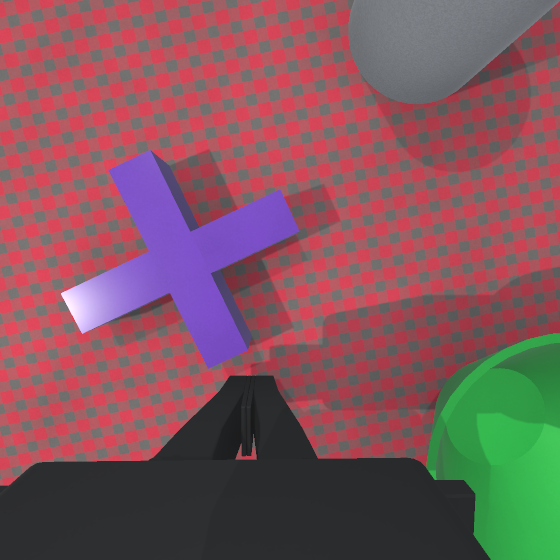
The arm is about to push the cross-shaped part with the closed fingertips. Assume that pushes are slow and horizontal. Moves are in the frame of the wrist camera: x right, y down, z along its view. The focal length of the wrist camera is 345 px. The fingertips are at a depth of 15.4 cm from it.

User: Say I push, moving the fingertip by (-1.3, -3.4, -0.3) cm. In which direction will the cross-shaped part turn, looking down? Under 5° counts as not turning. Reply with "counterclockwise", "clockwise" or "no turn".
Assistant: no turn

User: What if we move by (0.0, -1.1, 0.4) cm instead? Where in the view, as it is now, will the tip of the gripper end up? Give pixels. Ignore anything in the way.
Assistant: (252, 369)

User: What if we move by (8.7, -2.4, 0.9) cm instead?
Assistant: (438, 337)
